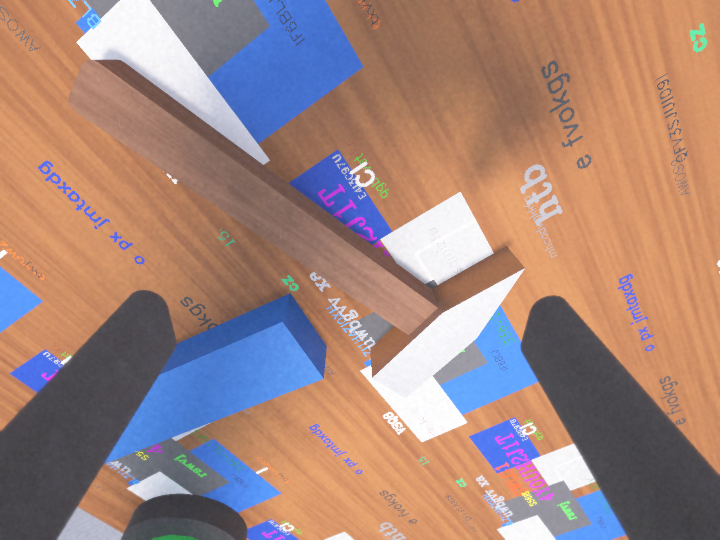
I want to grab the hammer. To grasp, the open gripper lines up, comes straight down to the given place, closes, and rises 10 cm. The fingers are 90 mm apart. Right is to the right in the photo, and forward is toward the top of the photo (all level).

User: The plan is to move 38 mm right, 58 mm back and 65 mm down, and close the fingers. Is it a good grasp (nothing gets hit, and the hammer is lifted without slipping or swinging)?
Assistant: No.

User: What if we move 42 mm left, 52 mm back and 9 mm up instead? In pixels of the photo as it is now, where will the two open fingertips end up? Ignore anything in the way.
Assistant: [61, 484] and [363, 485]

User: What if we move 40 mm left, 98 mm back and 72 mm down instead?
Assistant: [194, 391] and [362, 393]

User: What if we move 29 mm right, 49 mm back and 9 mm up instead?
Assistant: [297, 473] and [597, 474]

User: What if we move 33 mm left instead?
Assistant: [44, 321] and [395, 325]

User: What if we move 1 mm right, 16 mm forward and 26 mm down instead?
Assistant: [203, 224] and [503, 229]

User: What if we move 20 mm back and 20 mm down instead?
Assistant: [214, 334] and [487, 337]

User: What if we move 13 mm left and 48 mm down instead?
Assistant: [192, 243] and [437, 247]

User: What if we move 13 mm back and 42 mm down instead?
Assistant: [229, 281] and [473, 284]
